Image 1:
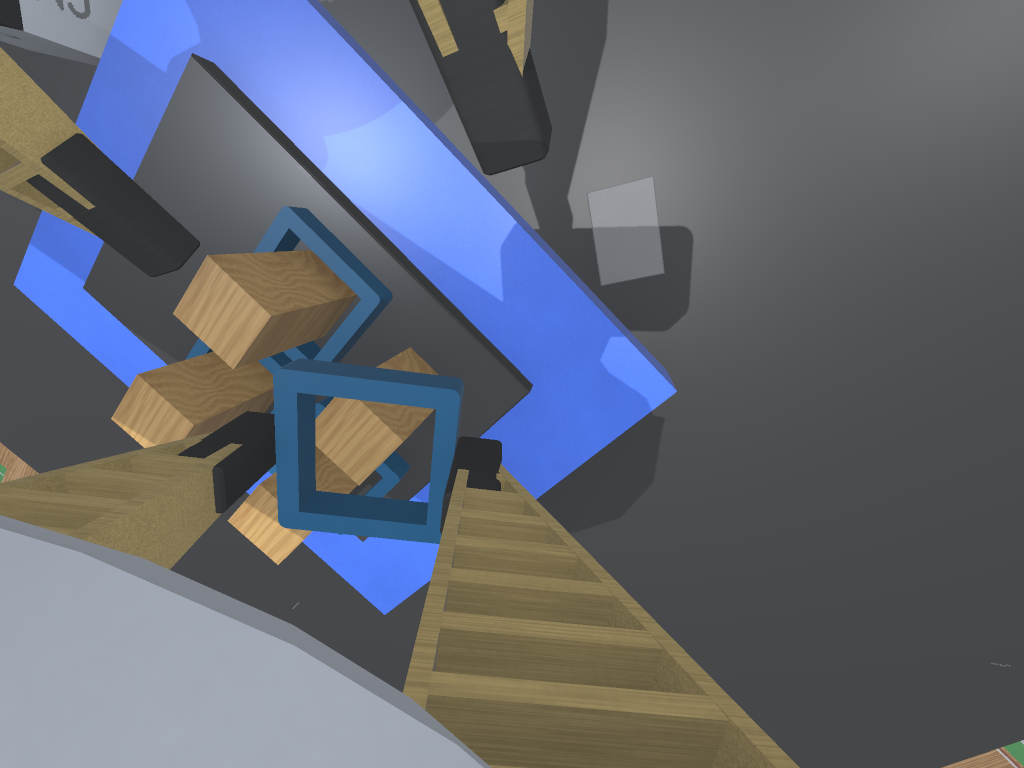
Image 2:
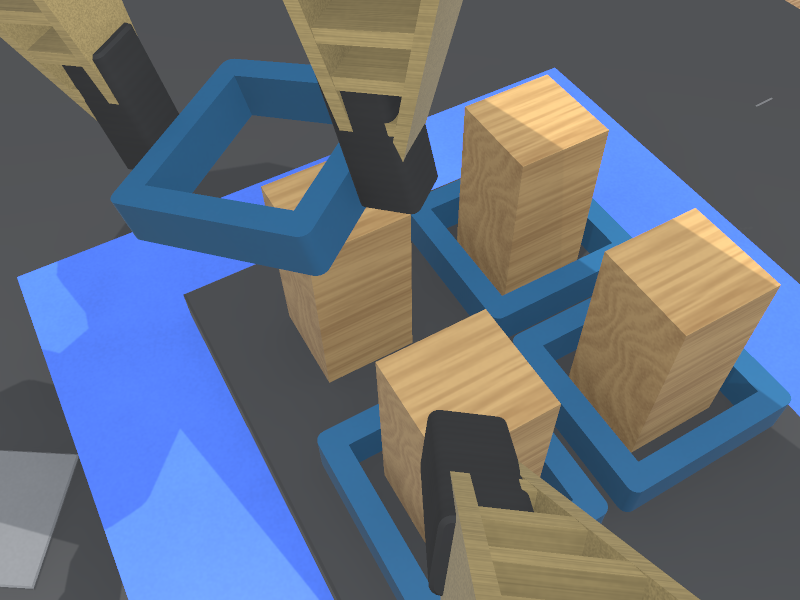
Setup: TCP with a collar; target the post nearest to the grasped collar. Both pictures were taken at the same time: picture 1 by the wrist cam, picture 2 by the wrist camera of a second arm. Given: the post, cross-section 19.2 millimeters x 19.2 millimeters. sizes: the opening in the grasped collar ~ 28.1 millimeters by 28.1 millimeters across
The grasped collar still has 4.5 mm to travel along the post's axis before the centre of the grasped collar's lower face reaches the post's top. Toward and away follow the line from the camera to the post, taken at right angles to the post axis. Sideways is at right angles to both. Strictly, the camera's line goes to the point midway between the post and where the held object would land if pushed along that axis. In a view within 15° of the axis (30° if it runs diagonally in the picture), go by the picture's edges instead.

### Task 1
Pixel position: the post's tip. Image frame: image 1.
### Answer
x=352, y=437
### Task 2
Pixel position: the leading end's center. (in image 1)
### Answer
x=376, y=444
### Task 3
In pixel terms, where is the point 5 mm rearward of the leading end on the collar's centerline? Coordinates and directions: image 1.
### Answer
x=370, y=454
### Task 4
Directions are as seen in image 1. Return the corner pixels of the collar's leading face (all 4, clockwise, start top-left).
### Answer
x=293, y=356, x=464, y=378, x=450, y=521, x=296, y=505
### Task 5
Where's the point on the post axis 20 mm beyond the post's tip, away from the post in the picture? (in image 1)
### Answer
x=300, y=480
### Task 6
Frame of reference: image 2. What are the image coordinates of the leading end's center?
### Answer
x=279, y=176
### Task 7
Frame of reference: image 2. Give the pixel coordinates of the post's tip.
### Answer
x=334, y=200
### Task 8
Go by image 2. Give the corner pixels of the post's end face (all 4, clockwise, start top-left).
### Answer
x=260, y=186, x=358, y=148, x=410, y=214, x=308, y=258
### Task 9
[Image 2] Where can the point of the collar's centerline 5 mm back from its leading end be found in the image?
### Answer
x=269, y=154
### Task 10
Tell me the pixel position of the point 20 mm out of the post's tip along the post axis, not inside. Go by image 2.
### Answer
x=323, y=107
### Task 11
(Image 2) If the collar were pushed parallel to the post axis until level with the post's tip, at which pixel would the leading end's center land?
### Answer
x=282, y=195
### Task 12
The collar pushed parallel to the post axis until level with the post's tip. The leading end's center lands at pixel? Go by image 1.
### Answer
x=385, y=436
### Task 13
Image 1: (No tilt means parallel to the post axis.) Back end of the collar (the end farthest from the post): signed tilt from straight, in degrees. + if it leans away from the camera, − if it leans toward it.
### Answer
-9°
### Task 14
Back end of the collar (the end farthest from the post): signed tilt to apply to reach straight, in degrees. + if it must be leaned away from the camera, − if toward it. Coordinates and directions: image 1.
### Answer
9°
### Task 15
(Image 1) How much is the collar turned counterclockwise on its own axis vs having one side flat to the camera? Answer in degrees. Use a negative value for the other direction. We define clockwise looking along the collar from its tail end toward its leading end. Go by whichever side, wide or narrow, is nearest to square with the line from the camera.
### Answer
27
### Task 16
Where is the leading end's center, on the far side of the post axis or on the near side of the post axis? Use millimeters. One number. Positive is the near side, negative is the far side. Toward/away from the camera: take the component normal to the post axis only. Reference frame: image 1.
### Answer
7.6
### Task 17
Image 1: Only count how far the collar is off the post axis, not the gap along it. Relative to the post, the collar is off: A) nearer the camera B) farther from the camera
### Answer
A
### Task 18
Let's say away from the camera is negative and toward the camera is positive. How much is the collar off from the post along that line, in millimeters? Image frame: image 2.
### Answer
-2.9 mm
